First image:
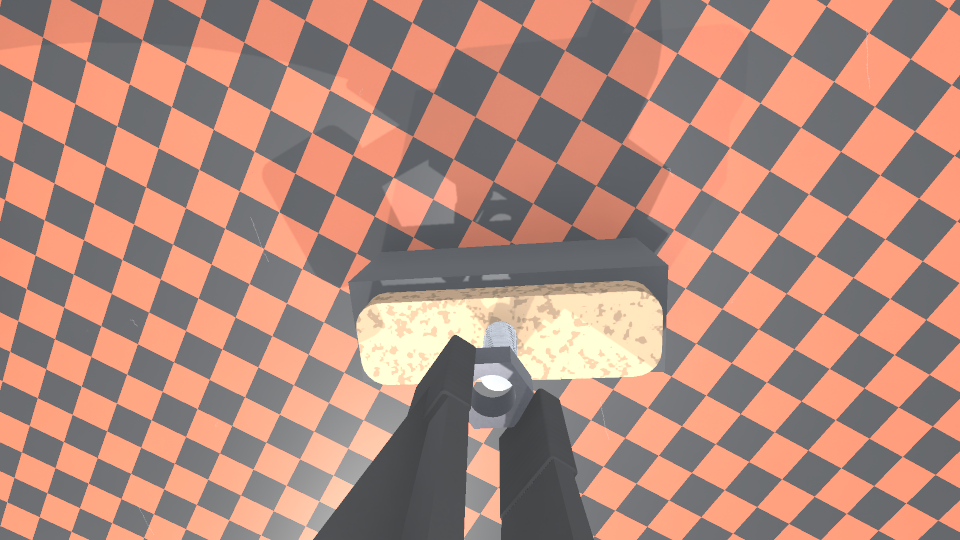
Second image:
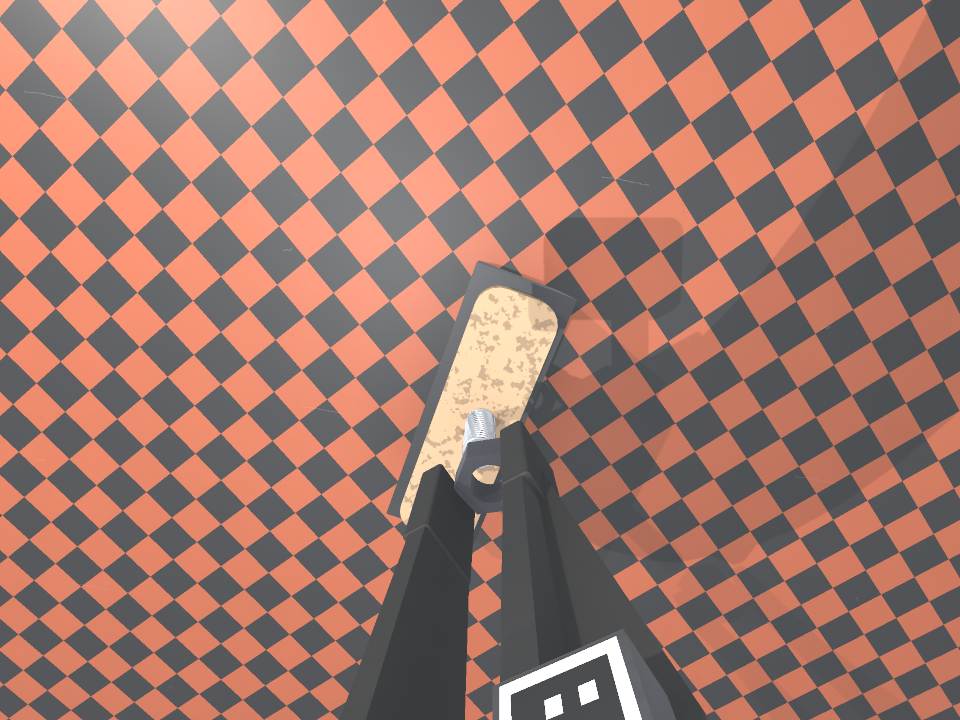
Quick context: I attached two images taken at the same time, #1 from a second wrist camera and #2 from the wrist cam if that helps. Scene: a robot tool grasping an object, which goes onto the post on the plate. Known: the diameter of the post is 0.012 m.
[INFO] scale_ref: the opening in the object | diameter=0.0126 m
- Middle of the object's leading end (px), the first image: [492, 377]
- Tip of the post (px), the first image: [498, 374]
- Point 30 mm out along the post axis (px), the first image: [494, 434]
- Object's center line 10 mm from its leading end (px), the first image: [492, 396]
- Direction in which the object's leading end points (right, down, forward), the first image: [0.03, -0.27, 0.96]
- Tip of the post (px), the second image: [478, 453]
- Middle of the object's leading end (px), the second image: [490, 466]
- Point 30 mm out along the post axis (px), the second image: [475, 502]
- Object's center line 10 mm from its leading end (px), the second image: [490, 483]
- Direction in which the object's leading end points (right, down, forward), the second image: [0.03, -0.27, 0.96]
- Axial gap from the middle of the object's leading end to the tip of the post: 8.7 mm
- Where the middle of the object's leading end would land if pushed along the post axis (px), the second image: [490, 454]
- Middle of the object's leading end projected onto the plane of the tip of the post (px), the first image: [493, 363]
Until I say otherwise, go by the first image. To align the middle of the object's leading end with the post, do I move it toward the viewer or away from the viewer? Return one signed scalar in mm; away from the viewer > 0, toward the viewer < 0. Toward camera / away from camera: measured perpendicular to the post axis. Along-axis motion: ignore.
3.6
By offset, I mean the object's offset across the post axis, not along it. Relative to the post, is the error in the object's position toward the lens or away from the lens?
Toward the lens
